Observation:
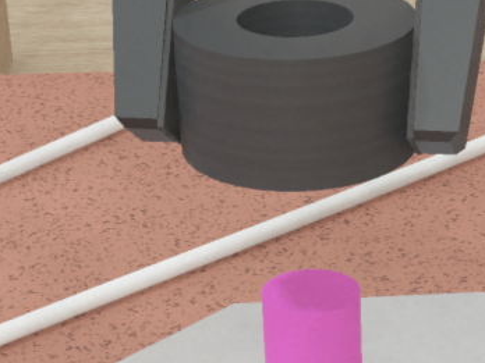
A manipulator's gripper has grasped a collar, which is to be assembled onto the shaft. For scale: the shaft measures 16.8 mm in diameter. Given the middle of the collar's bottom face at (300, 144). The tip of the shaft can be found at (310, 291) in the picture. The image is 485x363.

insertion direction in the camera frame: [0.01, 0.88, 0.47]
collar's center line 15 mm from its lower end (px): (296, 55)
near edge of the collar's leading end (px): (301, 192)
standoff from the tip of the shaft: 28.7 mm
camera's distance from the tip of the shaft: 31.0 cm

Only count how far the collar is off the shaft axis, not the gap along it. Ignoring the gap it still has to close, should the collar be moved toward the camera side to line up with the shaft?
No
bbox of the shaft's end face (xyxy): [261, 269, 360, 314]
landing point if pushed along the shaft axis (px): (306, 303)

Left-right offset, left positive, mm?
0.8 mm
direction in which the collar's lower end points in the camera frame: [0.01, 0.88, 0.47]
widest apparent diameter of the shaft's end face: 99 px
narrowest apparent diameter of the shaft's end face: 45 px

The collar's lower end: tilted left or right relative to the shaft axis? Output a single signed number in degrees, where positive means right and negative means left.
0
